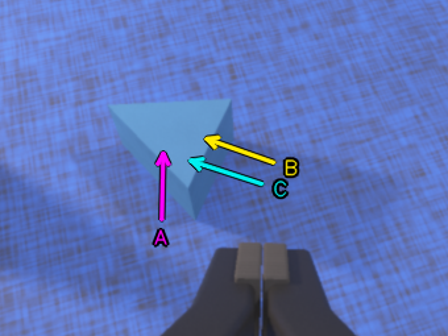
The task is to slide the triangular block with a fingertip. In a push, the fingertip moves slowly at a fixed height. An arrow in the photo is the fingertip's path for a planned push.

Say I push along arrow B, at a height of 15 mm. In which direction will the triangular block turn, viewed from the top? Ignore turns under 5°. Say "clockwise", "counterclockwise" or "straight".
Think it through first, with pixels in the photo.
The push goes from (273, 162) to (206, 138).
In the photo, it goes mostly left.
The center of mass is at (179, 149). Projected to the push's height, it's at (181, 155).
The push's line passes above the center of mass.
Pushing left, above the center of mass, turns it counterclockwise.
Answer: counterclockwise
